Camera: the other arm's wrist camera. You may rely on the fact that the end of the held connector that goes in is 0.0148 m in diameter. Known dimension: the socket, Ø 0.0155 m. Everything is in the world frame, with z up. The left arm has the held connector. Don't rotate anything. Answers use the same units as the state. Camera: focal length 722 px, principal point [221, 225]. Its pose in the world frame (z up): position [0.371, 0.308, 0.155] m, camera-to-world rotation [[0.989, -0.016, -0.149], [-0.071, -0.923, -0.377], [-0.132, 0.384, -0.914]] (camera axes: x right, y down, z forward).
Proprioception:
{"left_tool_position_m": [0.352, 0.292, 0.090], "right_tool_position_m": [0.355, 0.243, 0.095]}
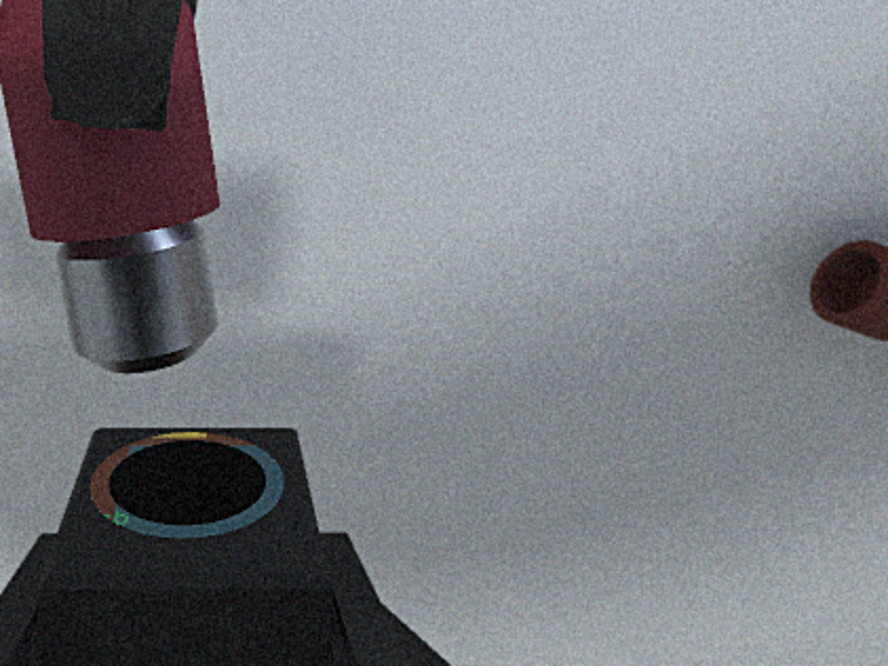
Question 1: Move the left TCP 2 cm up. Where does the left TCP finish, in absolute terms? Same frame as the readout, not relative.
[0.352, 0.292, 0.110]

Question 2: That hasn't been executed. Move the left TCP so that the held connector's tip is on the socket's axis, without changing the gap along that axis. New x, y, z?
[0.356, 0.292, 0.093]
